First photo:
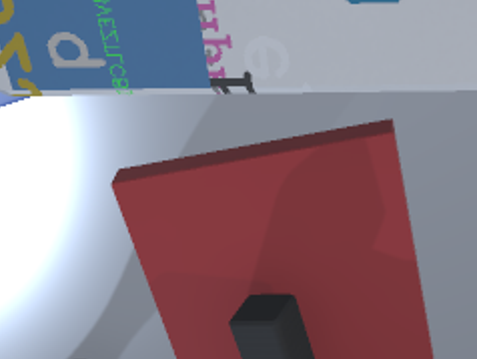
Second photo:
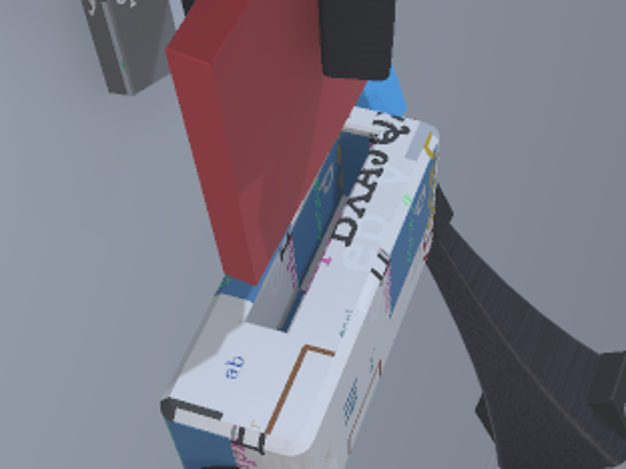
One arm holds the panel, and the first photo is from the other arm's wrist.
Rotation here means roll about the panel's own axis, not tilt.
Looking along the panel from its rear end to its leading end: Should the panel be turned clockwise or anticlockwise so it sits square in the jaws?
Anticlockwise
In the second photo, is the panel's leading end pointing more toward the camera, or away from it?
Away
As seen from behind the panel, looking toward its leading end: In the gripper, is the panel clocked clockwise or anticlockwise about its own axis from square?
Clockwise
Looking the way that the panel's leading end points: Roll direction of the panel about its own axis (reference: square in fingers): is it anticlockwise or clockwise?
Clockwise
